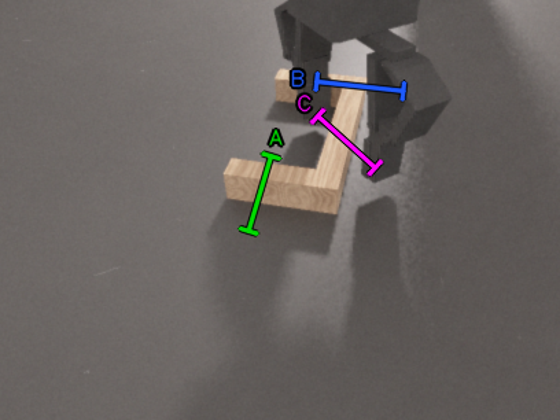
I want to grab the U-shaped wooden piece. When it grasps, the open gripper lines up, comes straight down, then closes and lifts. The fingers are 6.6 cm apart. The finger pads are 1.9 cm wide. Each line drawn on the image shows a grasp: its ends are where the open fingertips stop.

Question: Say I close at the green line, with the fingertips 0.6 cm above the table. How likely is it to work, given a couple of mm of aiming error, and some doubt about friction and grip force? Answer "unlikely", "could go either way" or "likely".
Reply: likely
